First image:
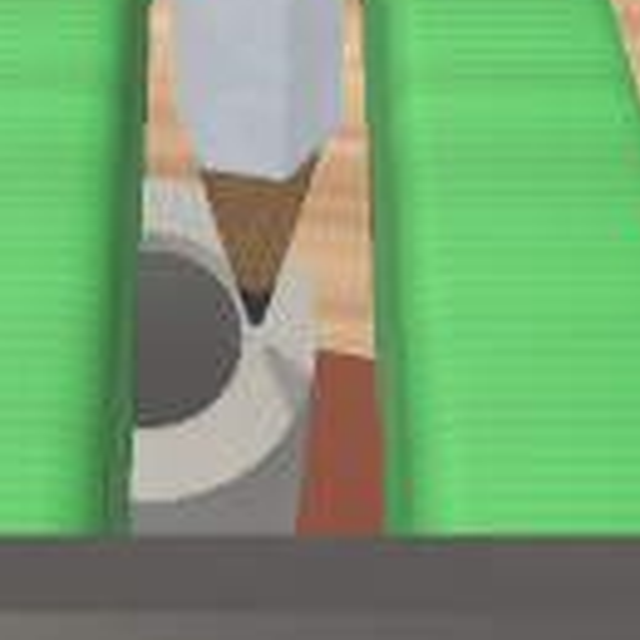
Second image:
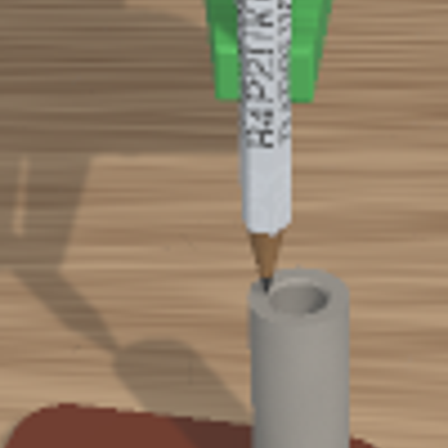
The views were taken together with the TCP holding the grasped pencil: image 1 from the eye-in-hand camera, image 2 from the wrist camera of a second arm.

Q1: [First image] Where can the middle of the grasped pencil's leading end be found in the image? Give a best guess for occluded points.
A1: (256, 319)

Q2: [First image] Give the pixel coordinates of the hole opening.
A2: (151, 331)

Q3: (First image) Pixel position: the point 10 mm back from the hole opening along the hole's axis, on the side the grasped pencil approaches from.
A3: (150, 256)

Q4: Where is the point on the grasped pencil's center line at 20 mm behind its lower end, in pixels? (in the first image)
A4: (256, 99)

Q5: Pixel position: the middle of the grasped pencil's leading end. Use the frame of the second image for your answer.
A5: (266, 291)

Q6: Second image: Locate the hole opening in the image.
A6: (298, 296)

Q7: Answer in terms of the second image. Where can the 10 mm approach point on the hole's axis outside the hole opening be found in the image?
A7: (297, 252)

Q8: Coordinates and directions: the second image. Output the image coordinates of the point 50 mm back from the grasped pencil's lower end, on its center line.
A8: (264, 84)

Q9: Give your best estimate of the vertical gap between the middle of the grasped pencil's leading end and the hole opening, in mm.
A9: 1.4 mm

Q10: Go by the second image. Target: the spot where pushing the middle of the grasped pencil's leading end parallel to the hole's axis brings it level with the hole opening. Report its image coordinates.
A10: (266, 297)

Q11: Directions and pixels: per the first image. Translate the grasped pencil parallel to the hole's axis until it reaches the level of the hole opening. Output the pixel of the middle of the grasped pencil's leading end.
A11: (255, 329)

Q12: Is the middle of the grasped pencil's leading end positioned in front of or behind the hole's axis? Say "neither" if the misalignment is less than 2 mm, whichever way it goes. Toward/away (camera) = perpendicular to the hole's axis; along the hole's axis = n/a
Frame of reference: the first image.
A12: neither

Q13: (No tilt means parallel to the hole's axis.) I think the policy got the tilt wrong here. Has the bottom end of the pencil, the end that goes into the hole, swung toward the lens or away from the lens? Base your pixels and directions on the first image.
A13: toward

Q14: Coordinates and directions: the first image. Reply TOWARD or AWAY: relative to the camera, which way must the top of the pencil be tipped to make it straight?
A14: TOWARD

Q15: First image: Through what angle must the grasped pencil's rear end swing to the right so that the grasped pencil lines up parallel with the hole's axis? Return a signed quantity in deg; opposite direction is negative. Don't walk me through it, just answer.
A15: 2

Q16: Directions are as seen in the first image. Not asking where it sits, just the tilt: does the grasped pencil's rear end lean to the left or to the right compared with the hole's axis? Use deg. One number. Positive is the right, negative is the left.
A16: -2

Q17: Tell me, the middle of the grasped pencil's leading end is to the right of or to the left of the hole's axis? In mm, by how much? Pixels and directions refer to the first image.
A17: right, 6.1 mm

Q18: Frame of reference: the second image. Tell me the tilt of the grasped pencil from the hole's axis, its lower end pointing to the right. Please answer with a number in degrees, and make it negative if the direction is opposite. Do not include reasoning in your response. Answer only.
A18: -1
